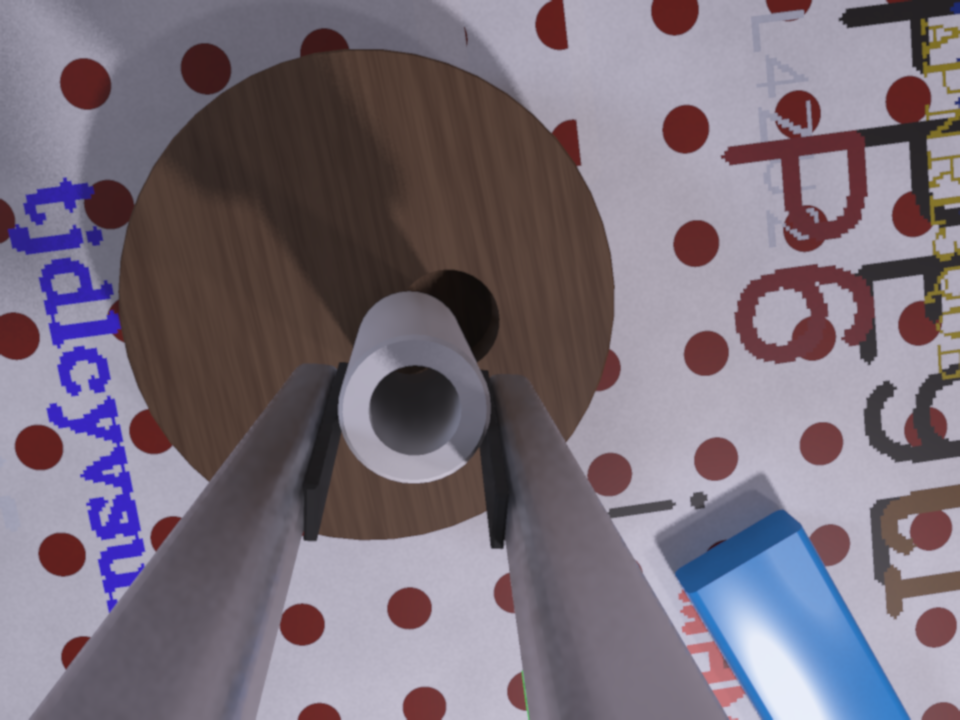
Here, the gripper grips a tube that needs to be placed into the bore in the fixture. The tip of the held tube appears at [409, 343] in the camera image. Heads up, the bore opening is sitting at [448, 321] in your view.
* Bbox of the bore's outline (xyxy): [396, 269, 499, 371]
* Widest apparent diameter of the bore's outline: 103 px
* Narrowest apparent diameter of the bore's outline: 102 px

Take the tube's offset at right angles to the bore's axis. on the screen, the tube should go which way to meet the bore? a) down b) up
b

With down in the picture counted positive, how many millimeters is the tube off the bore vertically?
3 mm
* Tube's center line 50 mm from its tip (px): [414, 403]
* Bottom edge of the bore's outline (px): [448, 371]
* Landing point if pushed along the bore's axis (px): [409, 340]

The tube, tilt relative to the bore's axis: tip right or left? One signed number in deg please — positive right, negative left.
-1

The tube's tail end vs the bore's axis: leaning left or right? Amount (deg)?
Right, 1°
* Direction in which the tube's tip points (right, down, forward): [-0.09, -0.16, 0.98]
